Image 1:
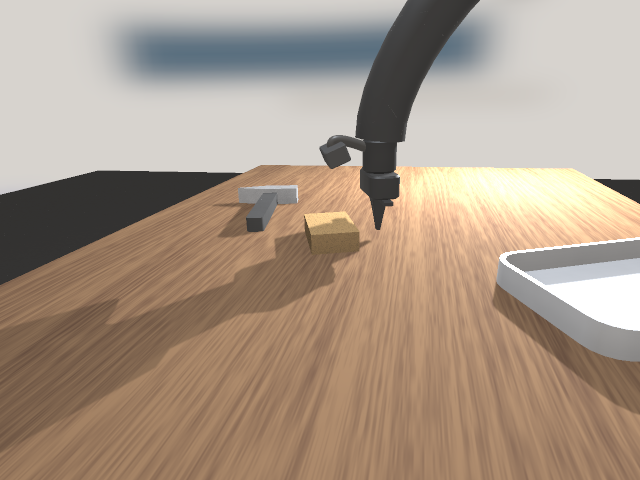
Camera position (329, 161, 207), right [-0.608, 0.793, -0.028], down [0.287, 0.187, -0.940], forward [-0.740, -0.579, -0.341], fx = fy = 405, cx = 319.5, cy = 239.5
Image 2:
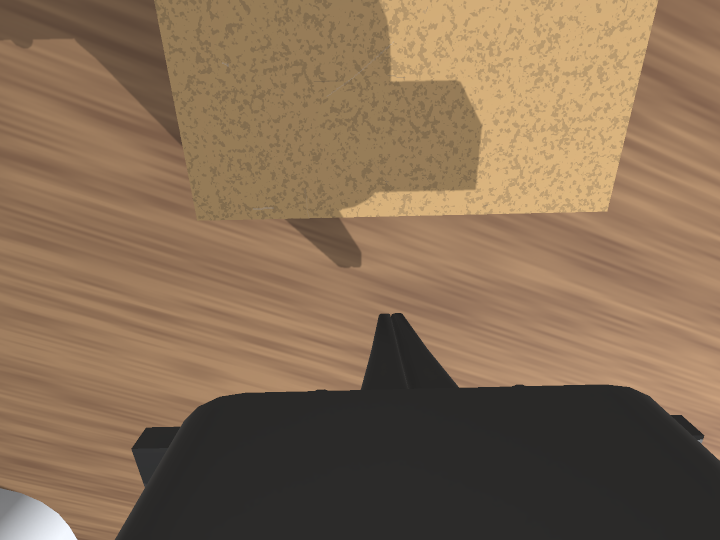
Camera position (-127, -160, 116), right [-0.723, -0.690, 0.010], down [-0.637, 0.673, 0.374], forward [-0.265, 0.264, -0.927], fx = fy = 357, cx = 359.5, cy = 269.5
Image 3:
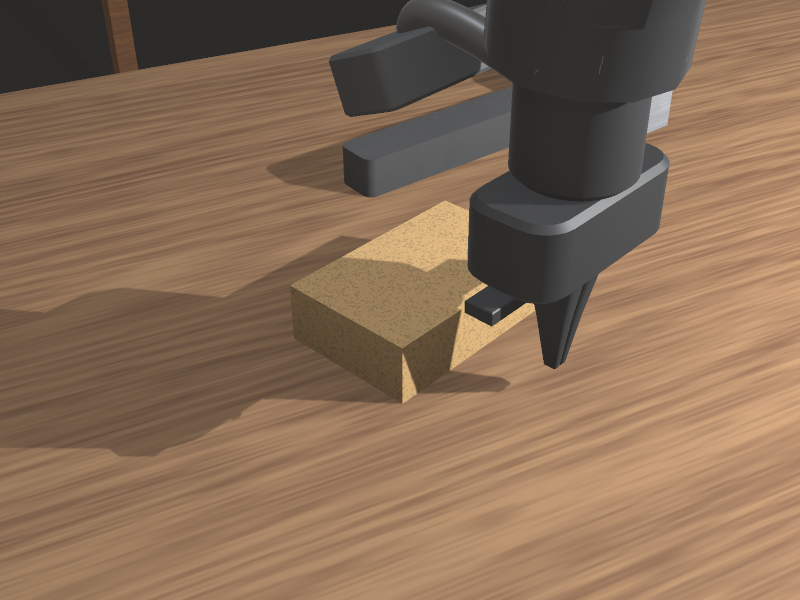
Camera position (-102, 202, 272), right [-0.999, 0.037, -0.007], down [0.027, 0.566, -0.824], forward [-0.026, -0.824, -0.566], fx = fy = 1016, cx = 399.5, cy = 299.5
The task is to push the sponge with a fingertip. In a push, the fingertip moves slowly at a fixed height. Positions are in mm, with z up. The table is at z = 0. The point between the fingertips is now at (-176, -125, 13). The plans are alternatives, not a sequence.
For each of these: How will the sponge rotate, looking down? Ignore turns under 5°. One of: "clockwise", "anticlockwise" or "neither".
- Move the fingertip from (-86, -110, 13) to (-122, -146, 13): anticlockwise
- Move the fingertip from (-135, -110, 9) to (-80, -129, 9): clockwise
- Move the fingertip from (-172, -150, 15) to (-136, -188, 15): anticlockwise
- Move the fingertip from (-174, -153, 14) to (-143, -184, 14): anticlockwise
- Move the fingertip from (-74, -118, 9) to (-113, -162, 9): neither
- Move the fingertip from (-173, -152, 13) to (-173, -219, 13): anticlockwise
